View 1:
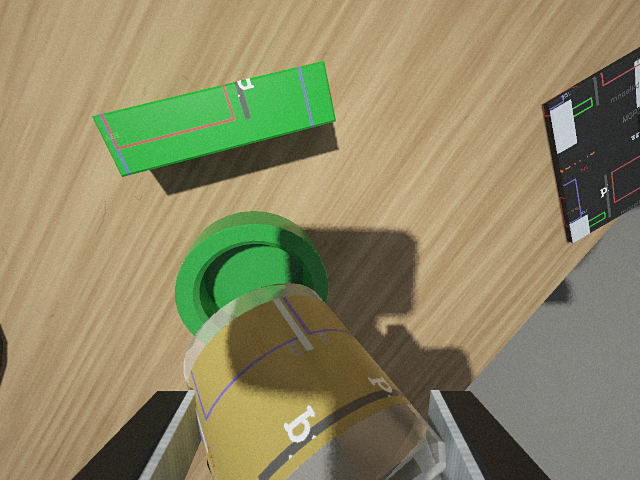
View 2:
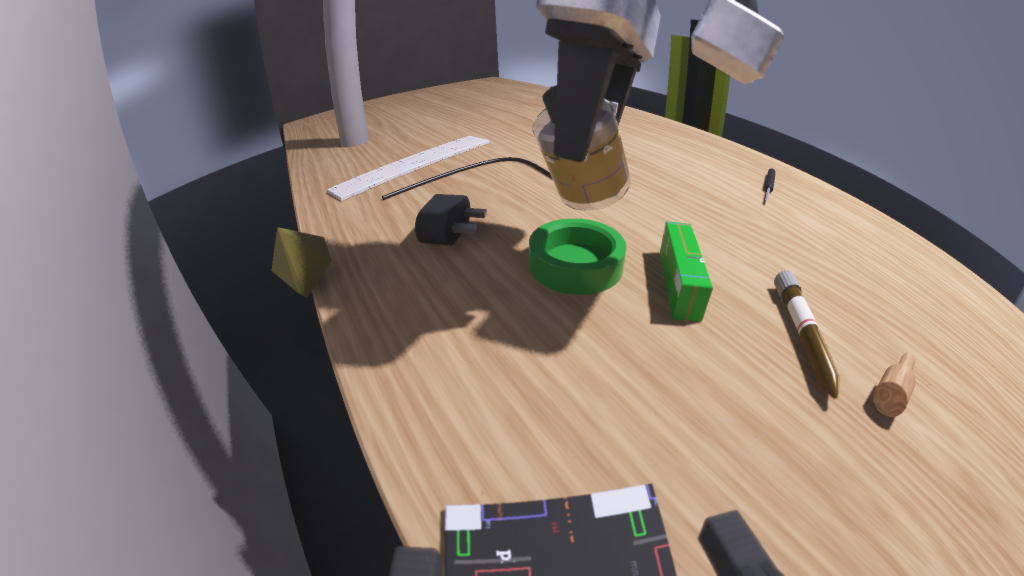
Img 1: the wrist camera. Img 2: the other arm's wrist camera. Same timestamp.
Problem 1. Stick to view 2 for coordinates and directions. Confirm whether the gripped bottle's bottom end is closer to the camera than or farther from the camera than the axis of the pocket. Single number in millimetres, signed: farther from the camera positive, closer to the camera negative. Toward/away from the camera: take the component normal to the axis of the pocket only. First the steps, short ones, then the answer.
View 2: leading end at [595, 187], pocket at [577, 241]
View 1: leading end at [259, 338], pocket at [255, 295]
Let g be the gap along the axis, d the offset away from view 2's camera, and s the offset to the right in view 2
s ≈ 7.8 mm
In view 2 it looks 29.2 mm out along the axis: 0.85 g + 0.52 d - 0.01 s = 29.2
In view 1 it looks 0.7 mm across the axis (right is positive): -0.96 d - 0.29 s = 0.7
Solving: g = 36.3 mm, d = -3.1 mm
Answer: -3.1
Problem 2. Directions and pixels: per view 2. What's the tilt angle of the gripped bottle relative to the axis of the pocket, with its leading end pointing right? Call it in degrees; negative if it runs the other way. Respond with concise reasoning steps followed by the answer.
Leading end at [595, 187]
10 mm back along its center line: [590, 173]
If it were straight, that would be at [596, 169]
The difference has a component of 5.4 px left
At about 1.93 px/mm, that's 5.4 / 1.93 = 2.8 mm
Its tail end leans asin(2.8 / 10) = 16° that way, so its leading end points right
Answer: 16
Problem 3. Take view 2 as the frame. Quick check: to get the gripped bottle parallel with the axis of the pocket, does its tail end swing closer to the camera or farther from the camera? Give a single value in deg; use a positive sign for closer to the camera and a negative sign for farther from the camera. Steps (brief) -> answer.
If it were straight, the gripped bottle would be seen about 67° from end-on
It's seen about 50° from end-on
Its tail end leans 67 - 50 = 17° closer to the camera, so its leading end points farther from the camera
Answer: -17
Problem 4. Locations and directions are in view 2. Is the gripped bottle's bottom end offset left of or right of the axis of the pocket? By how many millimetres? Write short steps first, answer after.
Leading end at [595, 187], pocket at [577, 241]
Gap along the axis ≈ 36.1 mm
Pushed straight in, it lands at [591, 244]
Its miss has a component of 13.4 px right
Scale that way ≈ 1.72 px/mm
Offset = 13.4 / 1.72 = 7.8 mm
Answer: 7.8 mm right
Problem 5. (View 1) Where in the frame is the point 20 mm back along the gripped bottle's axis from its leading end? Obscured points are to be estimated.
[294, 401]
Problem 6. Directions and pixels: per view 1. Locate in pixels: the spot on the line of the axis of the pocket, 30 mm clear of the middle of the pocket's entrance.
[256, 348]
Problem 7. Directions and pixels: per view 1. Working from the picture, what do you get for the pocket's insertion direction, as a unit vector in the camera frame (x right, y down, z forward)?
[-0.20, -0.36, 0.91]
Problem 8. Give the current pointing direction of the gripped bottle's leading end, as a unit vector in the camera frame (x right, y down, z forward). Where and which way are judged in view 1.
[-0.52, -0.49, 0.70]
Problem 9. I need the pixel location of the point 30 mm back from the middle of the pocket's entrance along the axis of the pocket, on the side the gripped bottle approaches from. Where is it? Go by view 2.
[580, 194]
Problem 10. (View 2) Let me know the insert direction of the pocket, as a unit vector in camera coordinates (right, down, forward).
[0.04, 0.79, 0.62]
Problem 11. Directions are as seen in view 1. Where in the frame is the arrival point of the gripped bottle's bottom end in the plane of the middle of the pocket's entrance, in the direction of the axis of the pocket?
[257, 276]
